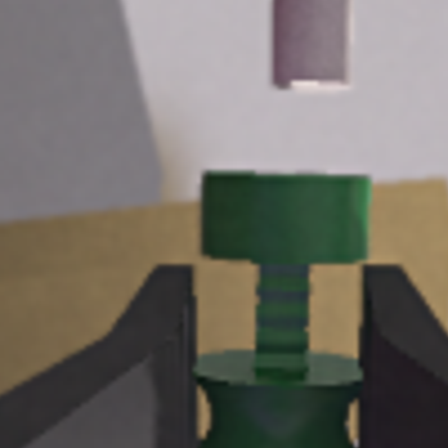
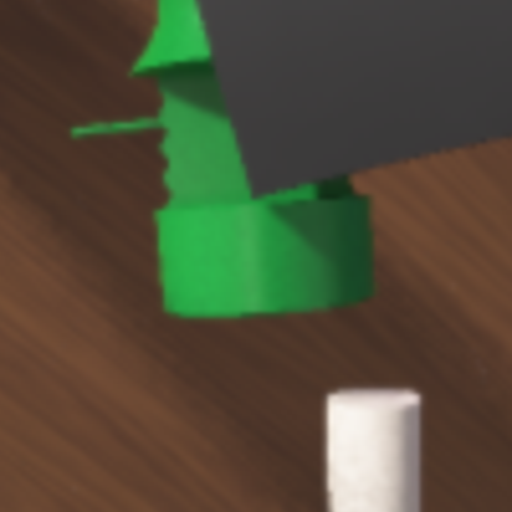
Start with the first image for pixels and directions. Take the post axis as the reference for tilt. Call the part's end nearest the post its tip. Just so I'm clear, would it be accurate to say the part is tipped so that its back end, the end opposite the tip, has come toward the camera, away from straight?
No
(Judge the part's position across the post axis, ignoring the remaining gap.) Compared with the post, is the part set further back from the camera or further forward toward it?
Further back
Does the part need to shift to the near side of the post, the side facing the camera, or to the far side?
near
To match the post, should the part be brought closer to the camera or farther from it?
Closer
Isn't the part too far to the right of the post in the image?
No
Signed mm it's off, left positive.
2.3 mm
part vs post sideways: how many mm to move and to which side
2.3 mm, right
